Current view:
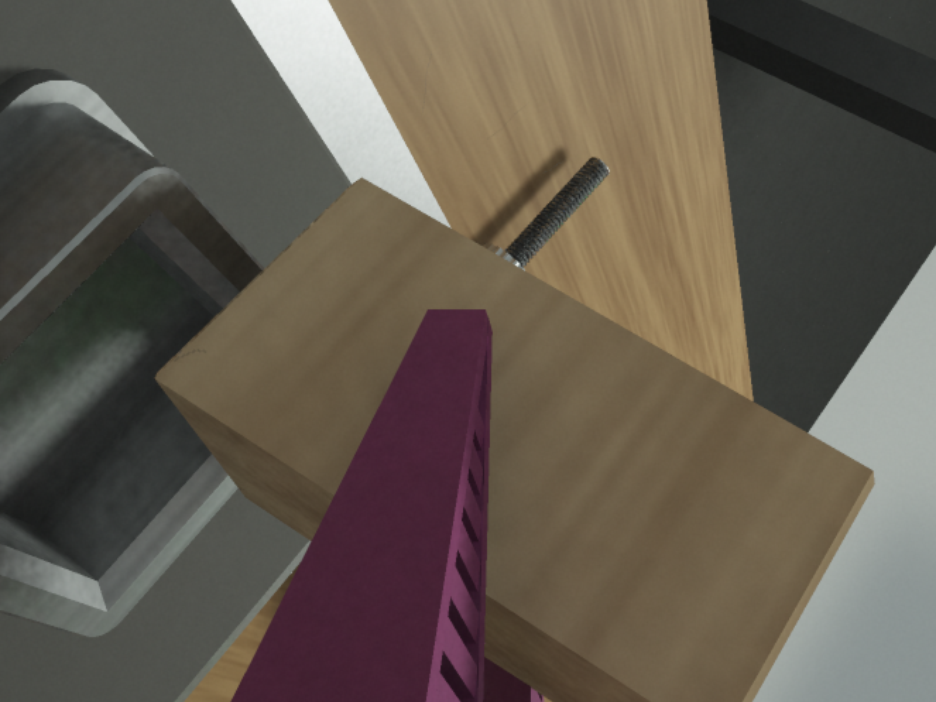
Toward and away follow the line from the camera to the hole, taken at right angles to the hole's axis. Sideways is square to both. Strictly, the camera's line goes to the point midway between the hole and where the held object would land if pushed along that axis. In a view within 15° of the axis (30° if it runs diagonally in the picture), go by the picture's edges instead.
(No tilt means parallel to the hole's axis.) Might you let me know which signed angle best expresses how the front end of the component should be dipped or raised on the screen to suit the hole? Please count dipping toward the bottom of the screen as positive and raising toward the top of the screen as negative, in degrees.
-3°
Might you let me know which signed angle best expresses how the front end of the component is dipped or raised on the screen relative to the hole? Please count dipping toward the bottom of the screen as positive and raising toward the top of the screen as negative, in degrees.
+3°
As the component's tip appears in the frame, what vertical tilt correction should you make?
Tip tilted up
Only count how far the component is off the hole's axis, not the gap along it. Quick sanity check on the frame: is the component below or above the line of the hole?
Above
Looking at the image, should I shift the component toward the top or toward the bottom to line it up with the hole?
Shift it toward the bottom of the image.
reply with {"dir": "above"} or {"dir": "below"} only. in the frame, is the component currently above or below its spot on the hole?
{"dir": "above"}
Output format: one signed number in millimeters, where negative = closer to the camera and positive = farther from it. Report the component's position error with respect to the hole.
4
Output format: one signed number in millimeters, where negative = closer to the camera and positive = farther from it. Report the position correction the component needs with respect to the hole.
-4
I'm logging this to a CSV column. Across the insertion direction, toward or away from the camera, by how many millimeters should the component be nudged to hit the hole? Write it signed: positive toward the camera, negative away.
4
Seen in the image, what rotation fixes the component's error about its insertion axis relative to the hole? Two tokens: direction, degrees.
anticlockwise 9
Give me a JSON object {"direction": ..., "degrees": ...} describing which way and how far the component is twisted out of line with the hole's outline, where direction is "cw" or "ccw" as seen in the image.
{"direction": "cw", "degrees": 9}
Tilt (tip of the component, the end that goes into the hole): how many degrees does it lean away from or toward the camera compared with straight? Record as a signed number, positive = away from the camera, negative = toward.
-7°
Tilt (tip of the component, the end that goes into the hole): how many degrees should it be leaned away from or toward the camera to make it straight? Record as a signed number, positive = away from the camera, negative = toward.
7°
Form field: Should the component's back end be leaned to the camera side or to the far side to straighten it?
The back end should be leaned 7° to the camera side.
